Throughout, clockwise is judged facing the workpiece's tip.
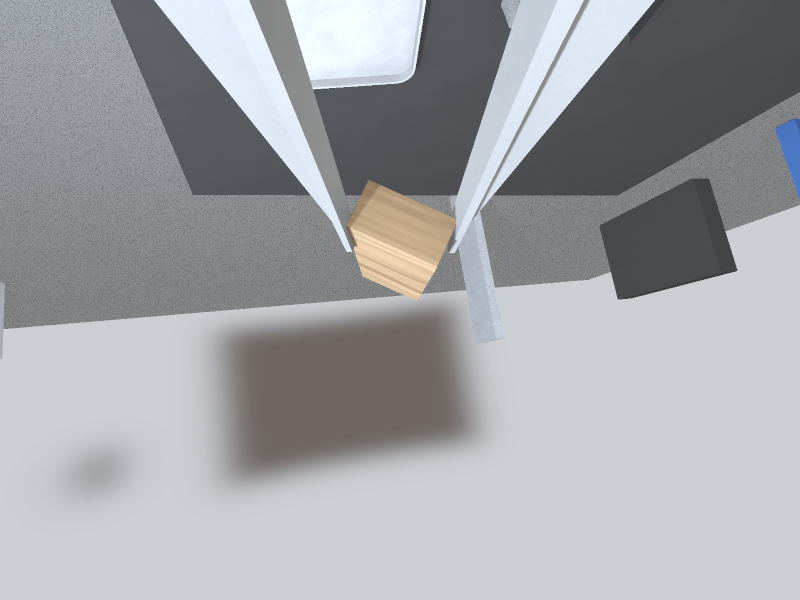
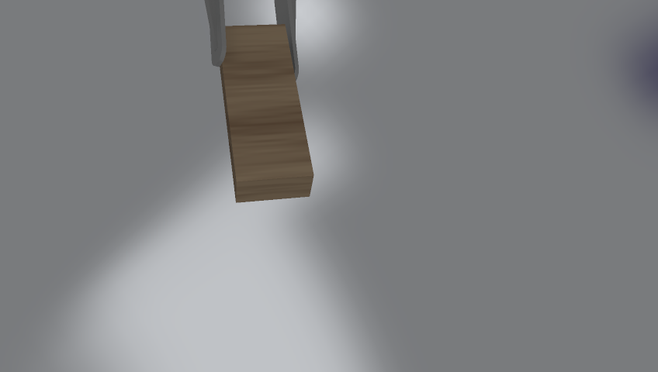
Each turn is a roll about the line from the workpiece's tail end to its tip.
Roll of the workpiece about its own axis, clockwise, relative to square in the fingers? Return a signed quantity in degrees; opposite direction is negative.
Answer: -23.8
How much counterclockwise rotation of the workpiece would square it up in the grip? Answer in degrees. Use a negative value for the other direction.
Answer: -23.8
